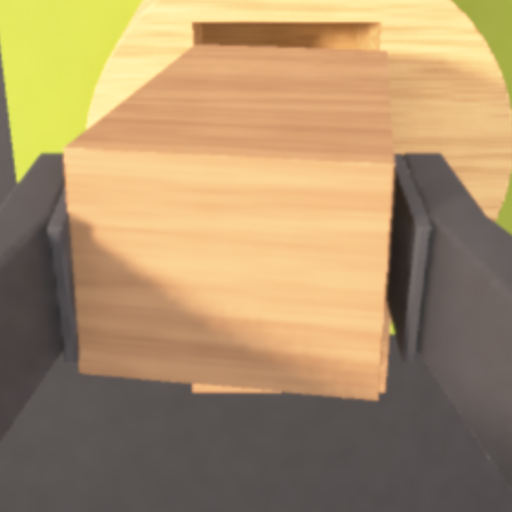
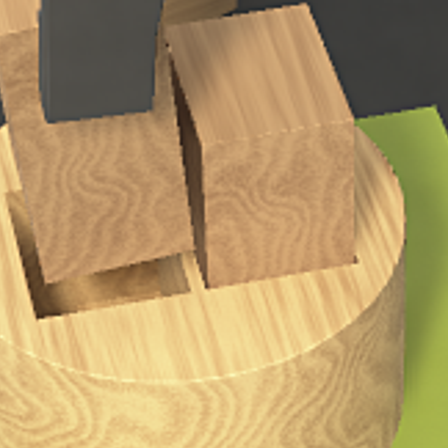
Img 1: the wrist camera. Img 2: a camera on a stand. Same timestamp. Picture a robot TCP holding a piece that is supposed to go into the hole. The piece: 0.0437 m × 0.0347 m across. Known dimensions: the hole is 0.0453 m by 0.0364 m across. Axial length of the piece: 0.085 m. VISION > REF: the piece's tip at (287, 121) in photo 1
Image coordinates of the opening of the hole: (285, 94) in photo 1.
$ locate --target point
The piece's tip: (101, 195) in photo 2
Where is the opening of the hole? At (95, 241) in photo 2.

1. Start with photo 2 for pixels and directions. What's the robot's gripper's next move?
Swing the piece's rear end 3.5° right and 9.2° away from the camera, pivoting on its tip. Move the piece 2.1 mm left. Then push it straight in.
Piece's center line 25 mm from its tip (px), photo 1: (275, 152)
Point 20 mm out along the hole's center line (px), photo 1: (289, 121)
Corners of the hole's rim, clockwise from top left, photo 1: (192, 21), (381, 21), (372, 162), (195, 162)
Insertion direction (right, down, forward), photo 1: [0.00, -0.40, 0.92]
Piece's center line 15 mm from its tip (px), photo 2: (93, 154)
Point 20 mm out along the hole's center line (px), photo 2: (90, 177)
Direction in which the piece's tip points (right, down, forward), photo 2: [0.08, 0.65, 0.76]
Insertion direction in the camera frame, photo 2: [0.03, 0.77, 0.64]
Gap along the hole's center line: 14.2 mm
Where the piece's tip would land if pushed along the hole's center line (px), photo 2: (104, 240)
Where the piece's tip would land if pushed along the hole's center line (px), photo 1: (284, 102)

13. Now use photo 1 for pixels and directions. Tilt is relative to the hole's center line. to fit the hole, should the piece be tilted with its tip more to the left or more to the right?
left

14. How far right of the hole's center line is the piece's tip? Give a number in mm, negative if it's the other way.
-0.4
